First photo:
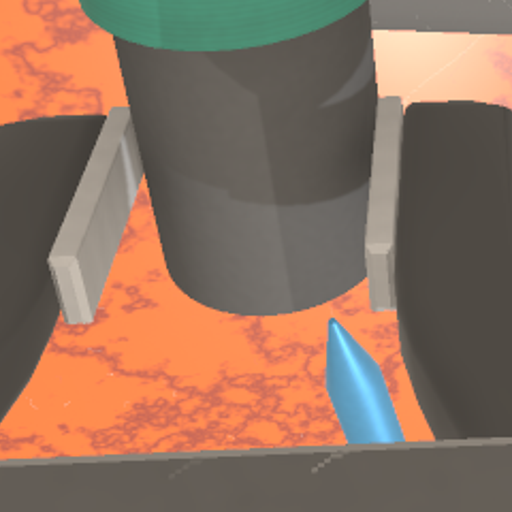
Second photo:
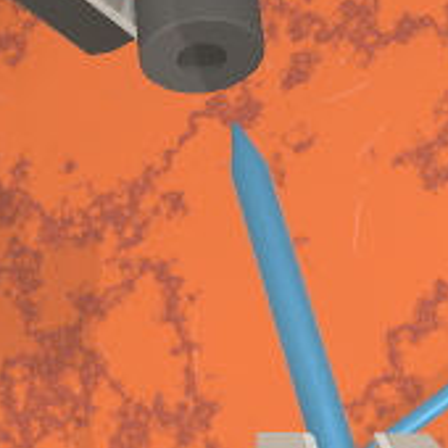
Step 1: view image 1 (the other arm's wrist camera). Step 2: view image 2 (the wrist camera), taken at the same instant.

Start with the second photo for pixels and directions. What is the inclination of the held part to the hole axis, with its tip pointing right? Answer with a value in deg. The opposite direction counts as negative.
-9
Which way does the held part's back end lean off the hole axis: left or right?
Right
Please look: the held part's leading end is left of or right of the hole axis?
Right
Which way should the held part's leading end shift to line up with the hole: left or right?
Left
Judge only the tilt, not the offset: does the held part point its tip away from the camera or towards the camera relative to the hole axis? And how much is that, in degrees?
Away, 1 degree
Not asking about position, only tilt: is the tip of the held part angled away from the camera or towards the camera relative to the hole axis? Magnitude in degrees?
Away, 1 degree
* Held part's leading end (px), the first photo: (332,321)
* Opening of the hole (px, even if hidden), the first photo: (279,241)
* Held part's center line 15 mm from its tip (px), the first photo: (374,436)
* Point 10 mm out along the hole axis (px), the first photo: (295,339)
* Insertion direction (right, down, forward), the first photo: [-0.02, -0.82, -0.57]
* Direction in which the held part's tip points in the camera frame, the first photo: [-0.16, -0.76, -0.62]
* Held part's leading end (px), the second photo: (235,123)
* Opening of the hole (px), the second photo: (202,58)
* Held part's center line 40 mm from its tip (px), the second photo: (322,412)
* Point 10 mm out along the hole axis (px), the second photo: (208,124)
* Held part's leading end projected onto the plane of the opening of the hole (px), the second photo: (227,56)
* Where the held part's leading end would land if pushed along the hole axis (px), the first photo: (318,222)
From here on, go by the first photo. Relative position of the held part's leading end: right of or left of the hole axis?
Right
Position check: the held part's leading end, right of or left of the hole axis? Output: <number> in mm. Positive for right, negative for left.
3.0
